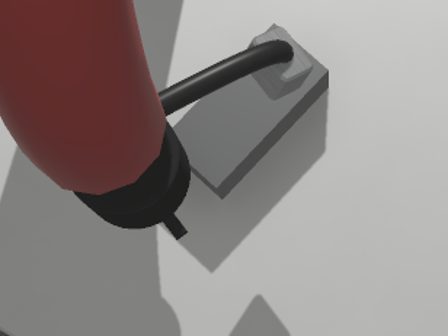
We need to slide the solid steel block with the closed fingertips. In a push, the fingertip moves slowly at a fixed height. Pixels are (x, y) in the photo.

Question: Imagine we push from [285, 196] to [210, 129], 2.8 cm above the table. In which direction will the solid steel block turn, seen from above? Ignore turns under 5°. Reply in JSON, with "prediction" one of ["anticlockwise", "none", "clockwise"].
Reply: {"prediction": "clockwise"}
